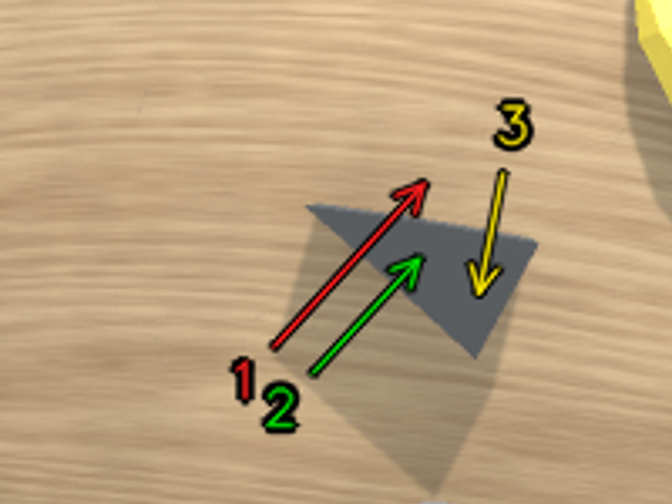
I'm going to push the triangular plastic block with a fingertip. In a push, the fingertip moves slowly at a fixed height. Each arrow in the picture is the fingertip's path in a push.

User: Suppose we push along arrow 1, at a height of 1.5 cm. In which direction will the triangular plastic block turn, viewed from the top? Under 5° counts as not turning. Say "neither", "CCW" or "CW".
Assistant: CW
